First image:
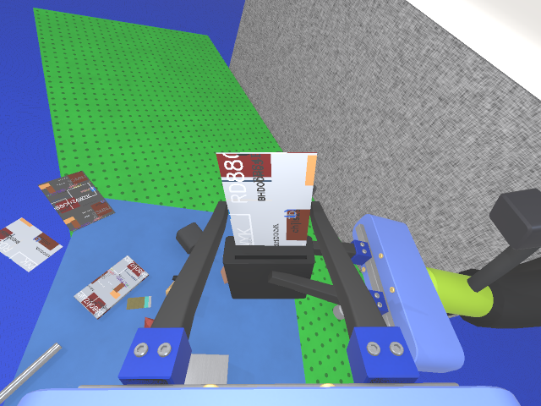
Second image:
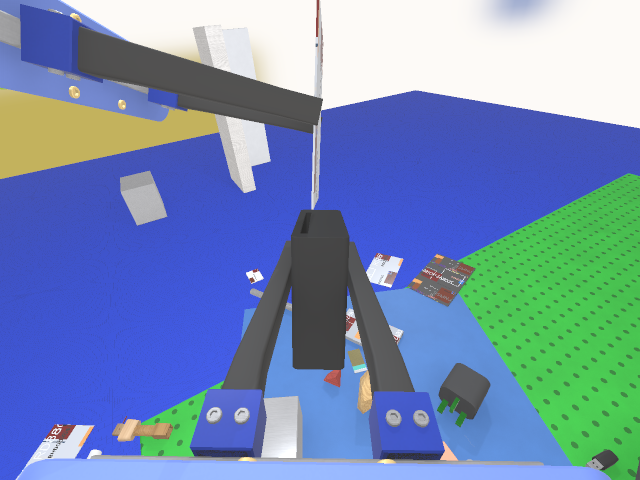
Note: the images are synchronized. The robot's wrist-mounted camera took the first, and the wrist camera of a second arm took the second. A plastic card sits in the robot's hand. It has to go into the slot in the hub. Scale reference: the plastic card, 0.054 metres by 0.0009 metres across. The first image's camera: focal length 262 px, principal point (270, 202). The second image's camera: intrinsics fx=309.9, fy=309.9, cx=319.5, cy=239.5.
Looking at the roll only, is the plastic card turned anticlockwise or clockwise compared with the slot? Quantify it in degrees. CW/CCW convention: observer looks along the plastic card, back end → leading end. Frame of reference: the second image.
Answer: clockwise, 2°
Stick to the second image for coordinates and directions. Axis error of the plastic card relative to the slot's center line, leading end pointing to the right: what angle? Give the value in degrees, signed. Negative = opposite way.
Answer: -1
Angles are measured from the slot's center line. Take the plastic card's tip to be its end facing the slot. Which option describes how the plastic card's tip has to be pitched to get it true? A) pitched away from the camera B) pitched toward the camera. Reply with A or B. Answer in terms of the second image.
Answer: A
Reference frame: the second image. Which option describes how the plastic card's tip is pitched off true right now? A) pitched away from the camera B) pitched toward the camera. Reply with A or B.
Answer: B
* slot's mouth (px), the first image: (270, 257)
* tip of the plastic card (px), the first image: (270, 245)
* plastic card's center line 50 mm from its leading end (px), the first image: (268, 199)
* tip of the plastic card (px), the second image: (315, 203)
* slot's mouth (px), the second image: (306, 221)
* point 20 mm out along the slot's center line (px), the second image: (306, 183)
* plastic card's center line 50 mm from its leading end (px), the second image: (318, 102)
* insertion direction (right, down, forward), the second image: [-0.01, 0.97, 0.26]
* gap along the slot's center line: 9.8 mm
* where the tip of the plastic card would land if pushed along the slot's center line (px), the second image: (315, 221)
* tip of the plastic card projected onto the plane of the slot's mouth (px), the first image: (270, 252)
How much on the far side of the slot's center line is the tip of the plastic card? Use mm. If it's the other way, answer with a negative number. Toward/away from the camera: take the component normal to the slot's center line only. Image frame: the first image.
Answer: 4.6
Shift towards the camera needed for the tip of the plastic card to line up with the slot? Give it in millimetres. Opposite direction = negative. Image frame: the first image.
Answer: 4.6
